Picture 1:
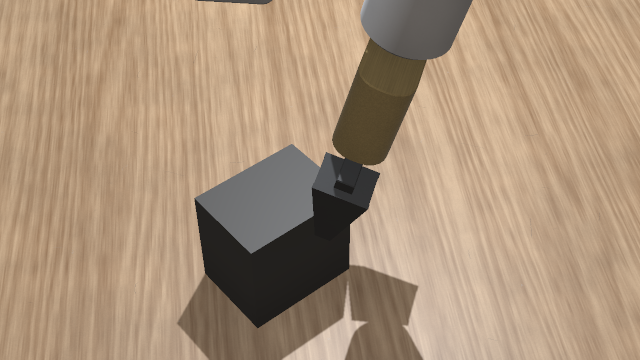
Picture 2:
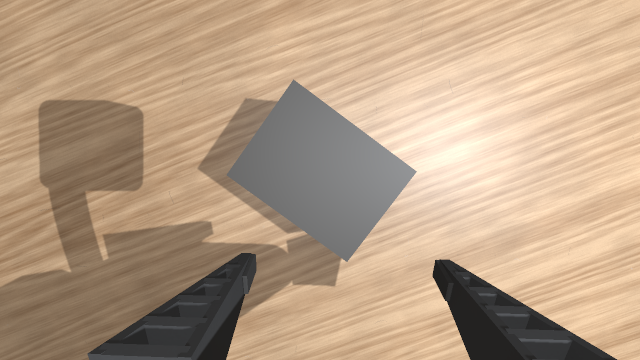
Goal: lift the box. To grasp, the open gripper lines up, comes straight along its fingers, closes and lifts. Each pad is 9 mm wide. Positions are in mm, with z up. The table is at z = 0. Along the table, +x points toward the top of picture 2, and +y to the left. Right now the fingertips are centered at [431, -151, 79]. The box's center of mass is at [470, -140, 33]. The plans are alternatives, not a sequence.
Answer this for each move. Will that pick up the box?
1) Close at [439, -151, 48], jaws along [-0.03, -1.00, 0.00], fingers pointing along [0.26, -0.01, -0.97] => No.
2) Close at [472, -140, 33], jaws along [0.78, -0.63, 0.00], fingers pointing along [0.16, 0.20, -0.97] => Yes.
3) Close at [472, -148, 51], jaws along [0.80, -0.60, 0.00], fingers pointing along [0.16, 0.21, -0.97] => Yes.
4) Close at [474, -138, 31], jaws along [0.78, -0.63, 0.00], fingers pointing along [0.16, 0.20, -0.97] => Yes.
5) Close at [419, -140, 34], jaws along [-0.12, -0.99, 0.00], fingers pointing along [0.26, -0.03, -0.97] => No.
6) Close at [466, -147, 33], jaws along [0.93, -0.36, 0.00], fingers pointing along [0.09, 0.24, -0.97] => Yes.
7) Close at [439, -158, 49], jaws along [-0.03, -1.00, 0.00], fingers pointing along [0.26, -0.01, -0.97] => No.
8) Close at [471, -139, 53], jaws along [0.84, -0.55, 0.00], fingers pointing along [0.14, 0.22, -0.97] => Yes.
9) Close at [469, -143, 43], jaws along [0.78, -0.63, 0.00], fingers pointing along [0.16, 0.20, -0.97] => Yes.
